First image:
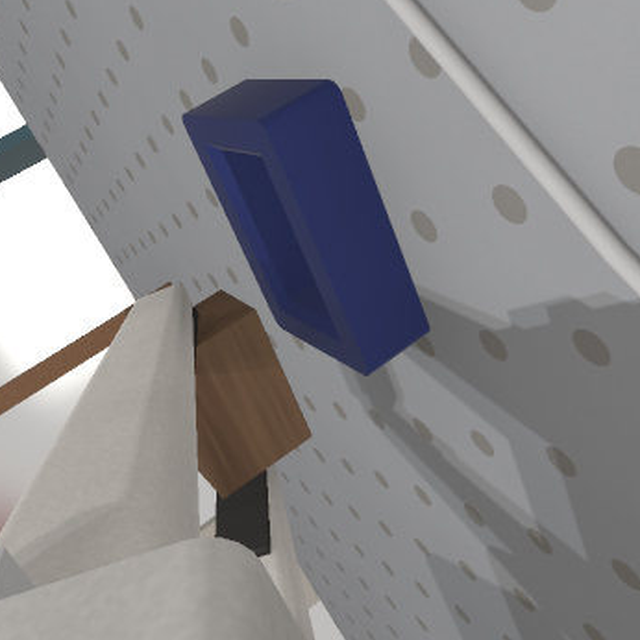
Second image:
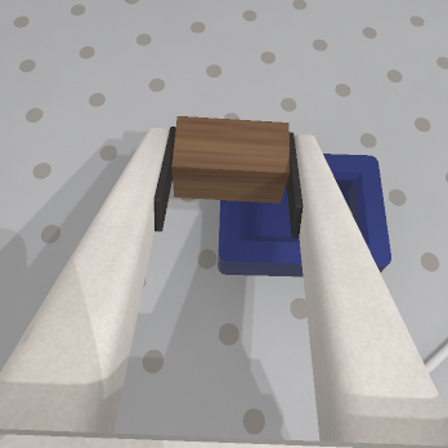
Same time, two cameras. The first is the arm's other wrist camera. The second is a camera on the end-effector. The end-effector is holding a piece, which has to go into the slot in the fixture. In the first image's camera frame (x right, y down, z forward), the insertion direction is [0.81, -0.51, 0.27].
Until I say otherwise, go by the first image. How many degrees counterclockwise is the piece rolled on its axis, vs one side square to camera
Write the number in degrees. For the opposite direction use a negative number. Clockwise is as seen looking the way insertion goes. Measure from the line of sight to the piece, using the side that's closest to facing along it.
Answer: -31.9

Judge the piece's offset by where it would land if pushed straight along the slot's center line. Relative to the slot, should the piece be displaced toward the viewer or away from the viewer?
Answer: Toward the viewer

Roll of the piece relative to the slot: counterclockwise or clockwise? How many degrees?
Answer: Clockwise, 1.1°

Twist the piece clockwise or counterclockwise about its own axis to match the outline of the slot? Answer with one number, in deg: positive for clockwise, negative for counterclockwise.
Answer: -1.1

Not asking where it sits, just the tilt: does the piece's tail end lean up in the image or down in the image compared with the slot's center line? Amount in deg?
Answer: Up, 0.8°

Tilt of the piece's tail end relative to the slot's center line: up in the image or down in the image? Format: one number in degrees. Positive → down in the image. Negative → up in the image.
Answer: -0.8

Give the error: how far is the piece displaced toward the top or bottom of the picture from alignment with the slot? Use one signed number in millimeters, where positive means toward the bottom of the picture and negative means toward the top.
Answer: +19 mm

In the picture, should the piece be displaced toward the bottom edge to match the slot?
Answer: No
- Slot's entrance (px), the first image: (271, 241)
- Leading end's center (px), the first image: (267, 362)
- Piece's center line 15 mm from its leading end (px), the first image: (204, 403)
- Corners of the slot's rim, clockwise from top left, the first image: (212, 154), (259, 163), (332, 331), (282, 305)
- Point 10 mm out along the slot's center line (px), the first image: (228, 269)
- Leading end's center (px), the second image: (228, 176)
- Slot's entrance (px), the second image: (302, 204)
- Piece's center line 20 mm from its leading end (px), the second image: (231, 146)
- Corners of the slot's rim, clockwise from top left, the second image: (246, 174), (355, 177), (362, 237), (246, 234)
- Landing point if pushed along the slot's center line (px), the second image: (227, 189)
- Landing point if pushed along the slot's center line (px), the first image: (305, 336)
